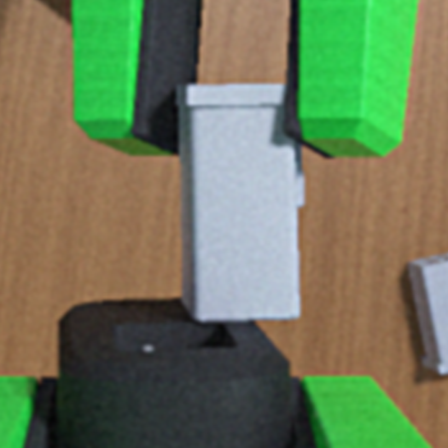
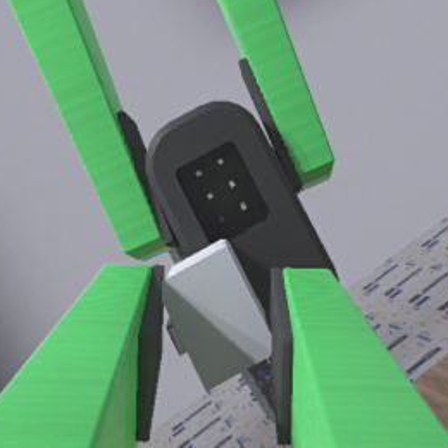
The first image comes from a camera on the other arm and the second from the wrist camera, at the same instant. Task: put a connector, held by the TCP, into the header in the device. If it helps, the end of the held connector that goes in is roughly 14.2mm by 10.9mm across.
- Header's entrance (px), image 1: [172, 335]
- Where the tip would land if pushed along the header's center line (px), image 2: [217, 292]
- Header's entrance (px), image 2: [223, 194]
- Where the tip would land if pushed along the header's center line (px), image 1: [238, 312]
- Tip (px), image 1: [238, 310]
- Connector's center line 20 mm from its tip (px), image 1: [234, 118]
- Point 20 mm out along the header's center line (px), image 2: [222, 201]
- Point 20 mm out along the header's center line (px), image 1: [170, 123]
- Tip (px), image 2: [217, 293]
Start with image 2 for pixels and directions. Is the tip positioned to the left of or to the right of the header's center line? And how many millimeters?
Left, 1 mm
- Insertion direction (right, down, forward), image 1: [0.01, 0.99, -0.15]
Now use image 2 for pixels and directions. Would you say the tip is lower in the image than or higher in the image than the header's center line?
Lower
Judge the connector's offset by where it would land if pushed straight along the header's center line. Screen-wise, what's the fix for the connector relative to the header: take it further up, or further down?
Take it further up on the screen.
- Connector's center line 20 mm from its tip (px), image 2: [216, 313]
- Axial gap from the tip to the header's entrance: 0 mm
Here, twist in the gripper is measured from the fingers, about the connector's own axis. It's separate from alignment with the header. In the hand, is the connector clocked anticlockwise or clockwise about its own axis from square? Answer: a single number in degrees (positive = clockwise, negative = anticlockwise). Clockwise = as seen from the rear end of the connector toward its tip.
-29
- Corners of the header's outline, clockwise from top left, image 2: [172, 171], [232, 138], [273, 218], [213, 251]
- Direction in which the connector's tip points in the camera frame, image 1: [0.02, 0.99, -0.15]
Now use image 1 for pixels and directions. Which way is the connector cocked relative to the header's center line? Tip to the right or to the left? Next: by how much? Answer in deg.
0 degrees
